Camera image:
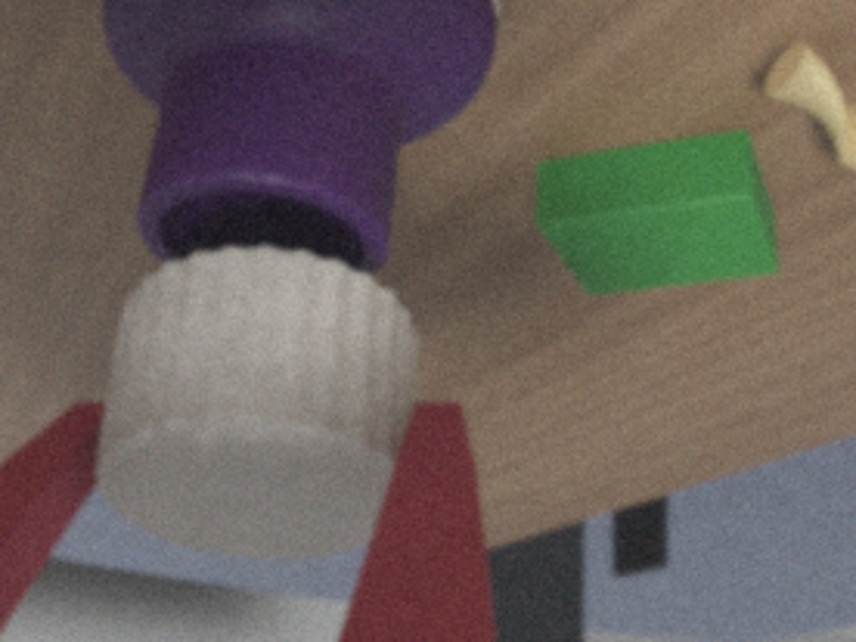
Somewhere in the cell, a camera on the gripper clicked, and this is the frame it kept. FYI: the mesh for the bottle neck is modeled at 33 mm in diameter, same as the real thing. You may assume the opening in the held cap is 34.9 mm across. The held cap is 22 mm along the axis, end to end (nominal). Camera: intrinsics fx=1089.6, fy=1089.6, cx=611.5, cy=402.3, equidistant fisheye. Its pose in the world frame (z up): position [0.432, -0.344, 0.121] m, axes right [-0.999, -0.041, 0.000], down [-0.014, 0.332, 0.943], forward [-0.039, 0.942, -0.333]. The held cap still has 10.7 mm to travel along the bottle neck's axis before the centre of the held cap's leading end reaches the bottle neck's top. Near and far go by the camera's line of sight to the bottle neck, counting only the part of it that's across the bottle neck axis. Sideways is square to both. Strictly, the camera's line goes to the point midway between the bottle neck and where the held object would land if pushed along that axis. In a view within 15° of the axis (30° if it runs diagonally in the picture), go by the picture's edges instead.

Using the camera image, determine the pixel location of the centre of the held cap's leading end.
(268, 341)

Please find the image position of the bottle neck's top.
(261, 244)

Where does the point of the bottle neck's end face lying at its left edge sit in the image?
(140, 228)

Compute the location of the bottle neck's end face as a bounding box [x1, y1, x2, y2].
[140, 180, 383, 296]

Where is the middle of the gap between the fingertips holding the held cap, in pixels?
(263, 421)

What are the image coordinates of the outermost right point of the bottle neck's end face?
(382, 260)

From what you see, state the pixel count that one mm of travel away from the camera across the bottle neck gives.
3.5

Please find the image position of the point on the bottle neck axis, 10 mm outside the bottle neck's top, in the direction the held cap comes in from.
(250, 316)

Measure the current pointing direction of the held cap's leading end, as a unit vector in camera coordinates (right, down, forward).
[-0.09, -0.86, 0.50]

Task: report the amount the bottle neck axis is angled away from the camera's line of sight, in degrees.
63.5°

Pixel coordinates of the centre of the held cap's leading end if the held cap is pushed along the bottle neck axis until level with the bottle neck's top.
(277, 266)

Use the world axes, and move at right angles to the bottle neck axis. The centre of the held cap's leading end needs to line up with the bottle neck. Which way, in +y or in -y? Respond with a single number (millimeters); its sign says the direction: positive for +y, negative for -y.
-6.5

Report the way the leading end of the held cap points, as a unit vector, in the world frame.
[0.08, 0.19, -0.98]

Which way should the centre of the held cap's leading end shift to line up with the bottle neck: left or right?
Left

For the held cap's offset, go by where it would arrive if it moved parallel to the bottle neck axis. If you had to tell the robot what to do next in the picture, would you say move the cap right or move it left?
I'd say move it left.

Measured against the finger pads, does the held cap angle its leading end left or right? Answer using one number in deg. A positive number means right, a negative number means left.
-5.1

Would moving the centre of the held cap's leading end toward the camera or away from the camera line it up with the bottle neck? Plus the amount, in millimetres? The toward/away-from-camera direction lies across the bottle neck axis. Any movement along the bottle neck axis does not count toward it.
Toward, 6.0 mm

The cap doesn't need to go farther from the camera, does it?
No, it doesn't.

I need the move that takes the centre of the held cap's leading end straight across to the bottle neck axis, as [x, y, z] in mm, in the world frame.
[0.6, -6.5, 0.0]

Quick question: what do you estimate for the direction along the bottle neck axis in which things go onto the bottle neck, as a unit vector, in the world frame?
[0.00, 0.00, -1.00]

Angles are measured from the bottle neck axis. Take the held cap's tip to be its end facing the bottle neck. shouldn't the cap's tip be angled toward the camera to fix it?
yes

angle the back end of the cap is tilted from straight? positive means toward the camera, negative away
+11.9°
